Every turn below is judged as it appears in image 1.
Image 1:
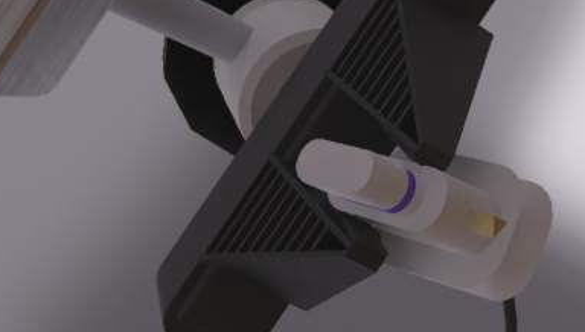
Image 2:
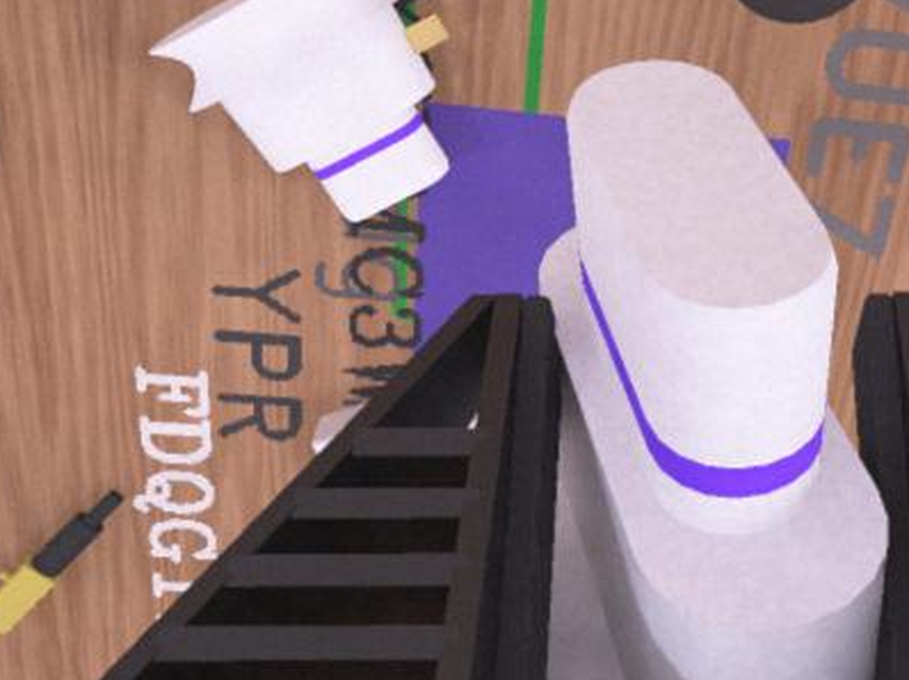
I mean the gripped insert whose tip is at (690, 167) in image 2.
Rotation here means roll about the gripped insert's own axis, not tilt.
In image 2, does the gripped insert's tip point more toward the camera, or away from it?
Toward

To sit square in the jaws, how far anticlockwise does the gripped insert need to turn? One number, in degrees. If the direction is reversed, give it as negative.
-19
